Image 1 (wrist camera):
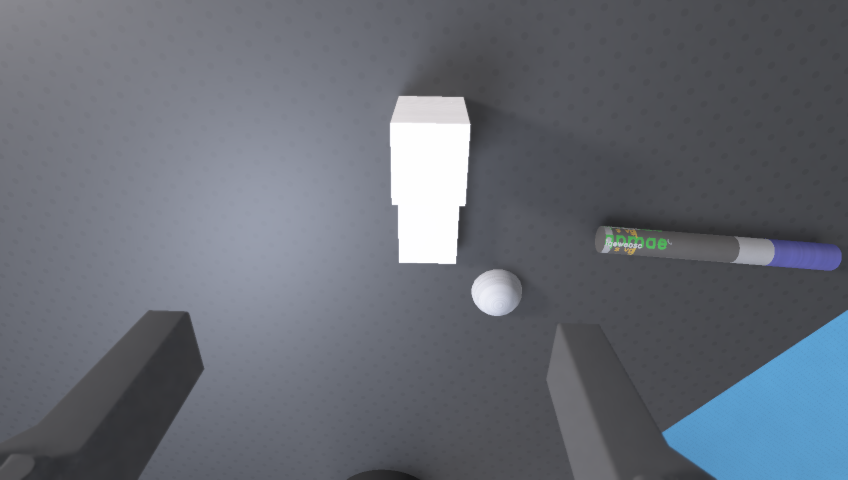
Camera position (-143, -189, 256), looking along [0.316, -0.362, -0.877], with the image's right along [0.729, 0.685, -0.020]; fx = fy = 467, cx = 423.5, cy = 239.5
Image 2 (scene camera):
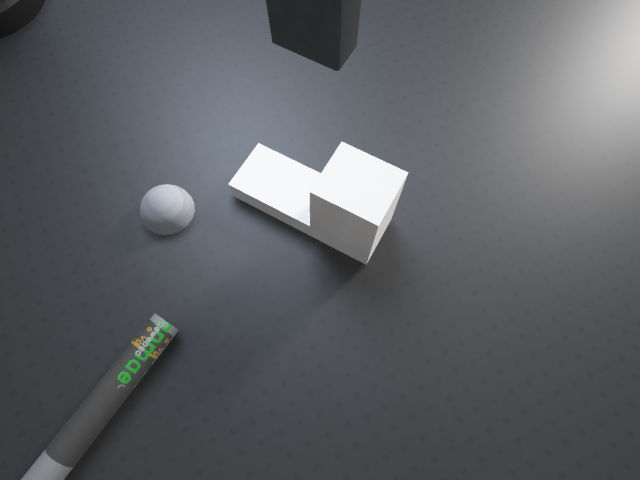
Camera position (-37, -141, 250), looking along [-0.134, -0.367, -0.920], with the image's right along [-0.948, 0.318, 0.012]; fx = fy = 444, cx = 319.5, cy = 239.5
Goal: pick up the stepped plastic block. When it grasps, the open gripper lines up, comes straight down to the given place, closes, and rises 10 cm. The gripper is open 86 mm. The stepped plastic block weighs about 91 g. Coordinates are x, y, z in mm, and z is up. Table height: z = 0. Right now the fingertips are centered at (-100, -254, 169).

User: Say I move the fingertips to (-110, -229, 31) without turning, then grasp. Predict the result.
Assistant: It's held firmly, and lifts cleanly.

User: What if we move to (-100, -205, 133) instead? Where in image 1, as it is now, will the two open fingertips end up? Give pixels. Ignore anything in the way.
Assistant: (347, 153) and (663, 162)

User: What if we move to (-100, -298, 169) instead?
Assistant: (116, 429) and (426, 440)

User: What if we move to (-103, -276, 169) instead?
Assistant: (145, 382) and (479, 393)

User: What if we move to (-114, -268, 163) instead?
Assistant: (133, 326) and (469, 336)

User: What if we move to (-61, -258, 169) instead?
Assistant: (317, 426) and (634, 437)
